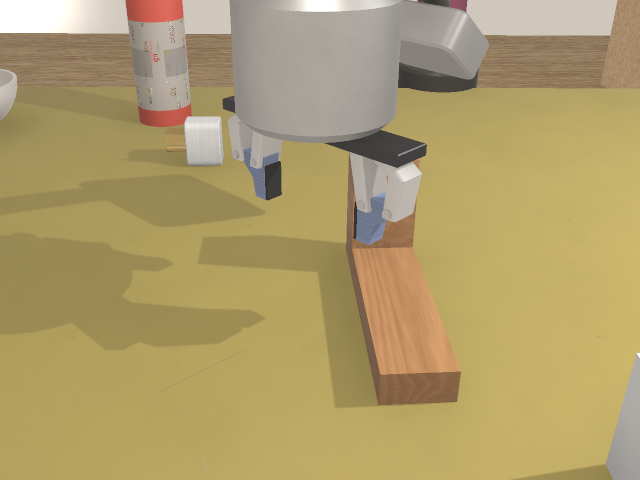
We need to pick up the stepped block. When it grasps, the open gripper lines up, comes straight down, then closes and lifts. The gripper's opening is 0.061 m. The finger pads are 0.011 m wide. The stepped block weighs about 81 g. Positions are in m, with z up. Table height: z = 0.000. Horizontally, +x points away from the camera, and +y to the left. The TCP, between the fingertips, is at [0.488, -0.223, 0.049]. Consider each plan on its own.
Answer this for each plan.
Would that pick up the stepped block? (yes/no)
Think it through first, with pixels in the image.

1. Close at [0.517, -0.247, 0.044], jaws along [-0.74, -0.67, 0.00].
Open fingertips: [323, 184] and [400, 219]
Their height above the table: 0.044 m
Way in: clear.
The fingers overlap it by 0.026 m from their tips.
They meet a corner or a slope.
That's too steep for friction to hold.
Answer: no

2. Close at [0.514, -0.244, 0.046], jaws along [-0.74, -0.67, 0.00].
Open fingertips: [317, 182] and [395, 217]
Their height above the table: 0.046 m
Way in: clear.
The fingers overlap it by 0.024 m from their tips.
They meet a corner or a slope.
That's too steep for friction to hold.
Answer: no

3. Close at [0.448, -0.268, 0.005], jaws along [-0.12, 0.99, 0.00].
Open fingertips: [345, 335] and [466, 327]
Their height above the table: 0.005 m
Way in: clear.
The fingers overlap it by 0.012 m from their tips.
Width at the pads: 0.034 m
Once gripped, the pads press on it head-on.
Weight: about 81 g
Center of mass: [388, 256], 0.045 m horizontally from the middle of where it's gripped
The pads can hold that.
Answer: yes

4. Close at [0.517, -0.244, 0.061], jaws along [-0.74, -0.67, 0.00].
Open fingertips: [318, 156] and [397, 188]
Their height above the table: 0.061 m
Way in: clear.
The fingers overlap it by 0.009 m from their tips.
They meet a corner or a slope.
That's too steep for friction to hold.
Answer: no

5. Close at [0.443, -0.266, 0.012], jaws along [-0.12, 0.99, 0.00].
Open fingertips: [341, 328] and [465, 320]
Their height above the table: 0.012 m
Way in: clear.
The fingers overlap it by 0.005 m from their tips.
Width at the pads: 0.034 m
Once gripped, the pads press on it head-on.
Weight: about 81 g
Center of mass: [388, 256], 0.050 m horizontally from the middle of where it's gripped
The pads can hold that.
Answer: yes

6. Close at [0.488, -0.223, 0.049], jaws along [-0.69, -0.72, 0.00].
Open fingertips: [274, 198] and [360, 234]
Their height above the table: 0.049 m
Way in: clear.
Between the pads: nothing. They close 0.025 m to the side of it.
Answer: no
